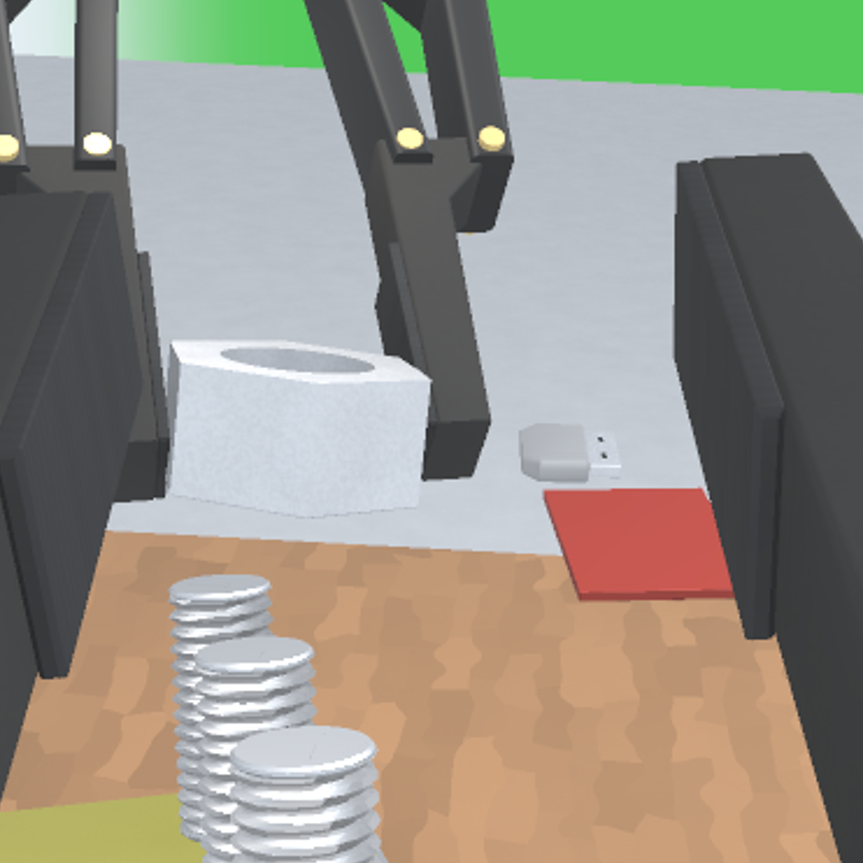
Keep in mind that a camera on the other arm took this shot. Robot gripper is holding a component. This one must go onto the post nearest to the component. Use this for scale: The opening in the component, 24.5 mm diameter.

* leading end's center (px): [286, 486]
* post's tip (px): [302, 745]
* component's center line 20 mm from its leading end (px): [297, 362]
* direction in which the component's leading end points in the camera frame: [-0.11, 0.99, 0.13]
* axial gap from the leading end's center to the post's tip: 40.7 mm
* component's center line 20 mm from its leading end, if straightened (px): [281, 361]
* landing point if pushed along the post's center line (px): [296, 735]
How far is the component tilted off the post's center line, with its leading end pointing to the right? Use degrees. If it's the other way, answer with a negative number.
-7.4
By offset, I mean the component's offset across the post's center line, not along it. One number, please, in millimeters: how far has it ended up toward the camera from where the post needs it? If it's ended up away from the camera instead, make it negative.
-6.0 mm
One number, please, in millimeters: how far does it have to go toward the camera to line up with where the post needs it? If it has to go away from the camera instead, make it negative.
+6.0 mm
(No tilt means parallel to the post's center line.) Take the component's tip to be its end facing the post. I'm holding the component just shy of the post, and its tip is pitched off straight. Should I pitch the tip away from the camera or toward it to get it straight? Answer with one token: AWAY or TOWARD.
TOWARD
